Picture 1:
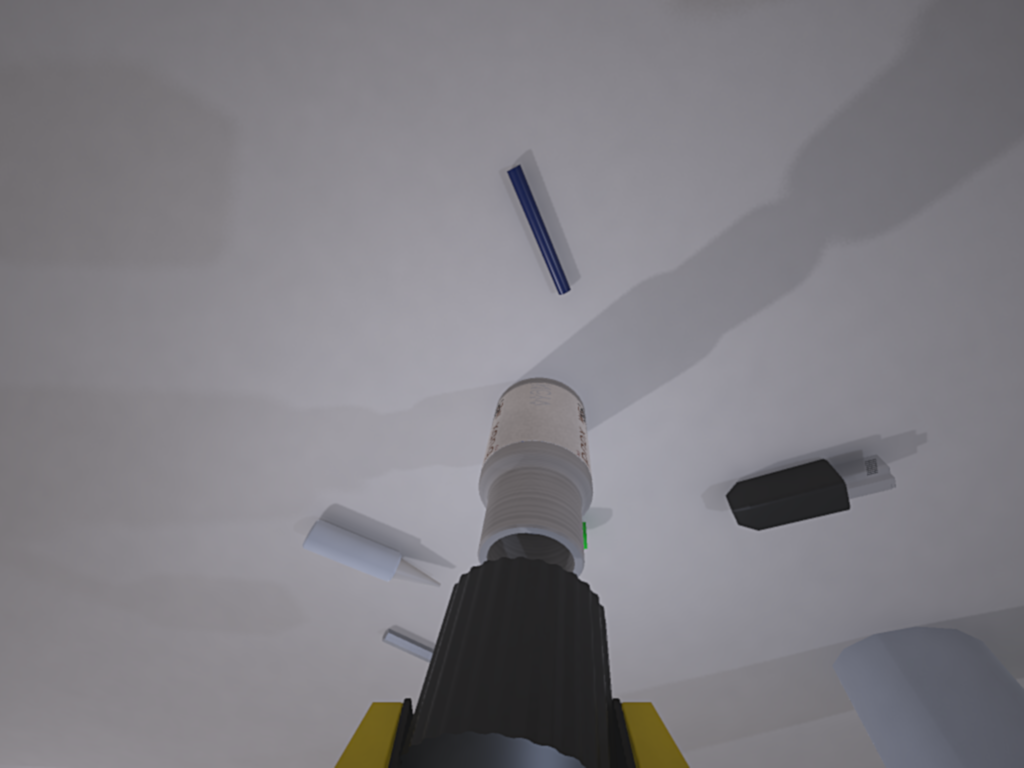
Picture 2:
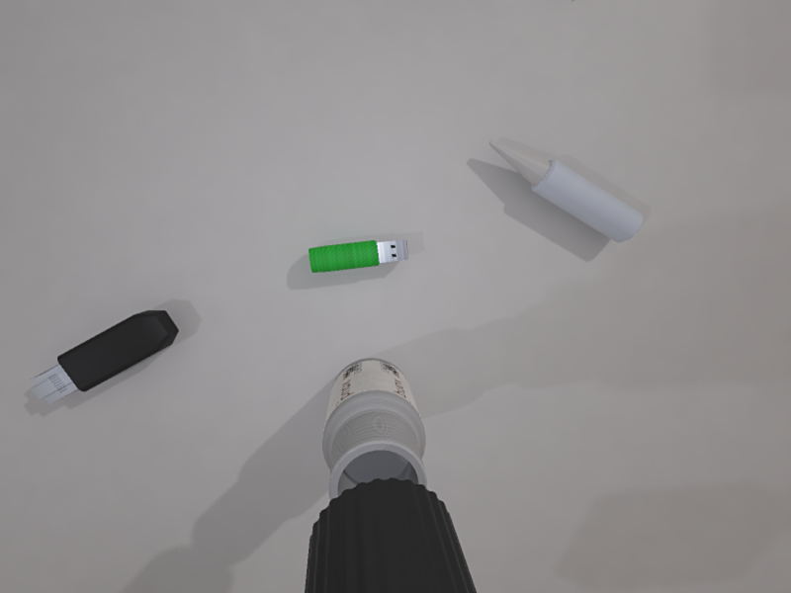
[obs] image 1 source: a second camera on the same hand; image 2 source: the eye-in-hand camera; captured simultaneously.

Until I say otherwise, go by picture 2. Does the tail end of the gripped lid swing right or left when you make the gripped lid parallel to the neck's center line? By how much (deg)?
Left, 2 degrees
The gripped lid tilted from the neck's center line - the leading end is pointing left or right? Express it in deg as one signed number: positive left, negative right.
2
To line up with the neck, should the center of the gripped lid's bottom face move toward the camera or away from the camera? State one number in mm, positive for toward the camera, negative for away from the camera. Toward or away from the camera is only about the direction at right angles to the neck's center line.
2.9
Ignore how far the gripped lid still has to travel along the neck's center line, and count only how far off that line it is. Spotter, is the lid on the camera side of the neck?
No
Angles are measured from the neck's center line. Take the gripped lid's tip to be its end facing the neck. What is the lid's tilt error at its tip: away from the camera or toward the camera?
The tip is off by 7° toward the camera.
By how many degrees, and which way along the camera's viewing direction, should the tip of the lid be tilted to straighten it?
7° away from the camera
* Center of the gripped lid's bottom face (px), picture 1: (526, 614)
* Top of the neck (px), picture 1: (530, 562)
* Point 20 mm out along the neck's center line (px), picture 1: (524, 647)
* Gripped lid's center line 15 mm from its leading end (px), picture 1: (517, 690)
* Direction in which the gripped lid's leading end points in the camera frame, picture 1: [0.14, -0.41, 0.90]
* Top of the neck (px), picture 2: (378, 488)
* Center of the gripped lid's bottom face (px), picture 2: (382, 538)
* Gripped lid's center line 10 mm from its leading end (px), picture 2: (387, 579)
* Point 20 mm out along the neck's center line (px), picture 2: (383, 545)
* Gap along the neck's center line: 14.6 mm
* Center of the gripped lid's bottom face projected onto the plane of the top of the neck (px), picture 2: (379, 497)
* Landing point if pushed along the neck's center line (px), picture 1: (530, 555)
